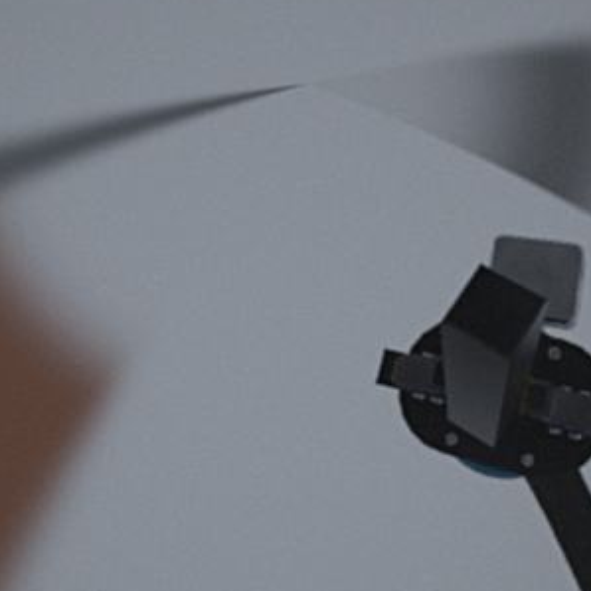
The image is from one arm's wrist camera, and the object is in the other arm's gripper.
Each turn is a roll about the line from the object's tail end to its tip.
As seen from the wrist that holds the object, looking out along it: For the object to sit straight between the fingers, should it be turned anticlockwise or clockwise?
Clockwise
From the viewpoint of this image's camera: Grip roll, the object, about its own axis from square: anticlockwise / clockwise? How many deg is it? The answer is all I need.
Clockwise, 17°
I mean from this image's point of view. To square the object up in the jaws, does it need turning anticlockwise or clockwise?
Anticlockwise
